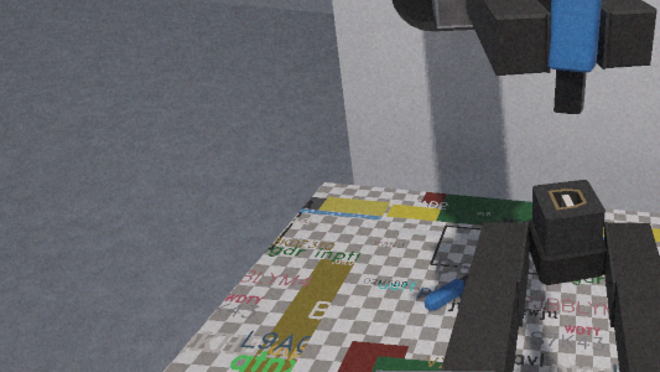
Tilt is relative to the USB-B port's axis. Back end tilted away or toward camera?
away
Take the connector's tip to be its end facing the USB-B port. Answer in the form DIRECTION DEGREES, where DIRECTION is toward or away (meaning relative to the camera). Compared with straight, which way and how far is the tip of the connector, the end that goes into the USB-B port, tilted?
toward 9
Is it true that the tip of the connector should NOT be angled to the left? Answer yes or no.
yes
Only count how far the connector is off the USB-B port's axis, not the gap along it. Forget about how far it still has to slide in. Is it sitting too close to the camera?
No
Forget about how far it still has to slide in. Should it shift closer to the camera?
Yes
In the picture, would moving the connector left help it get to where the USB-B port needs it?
No
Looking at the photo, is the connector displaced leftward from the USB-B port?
Yes
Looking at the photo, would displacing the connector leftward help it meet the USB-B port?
No
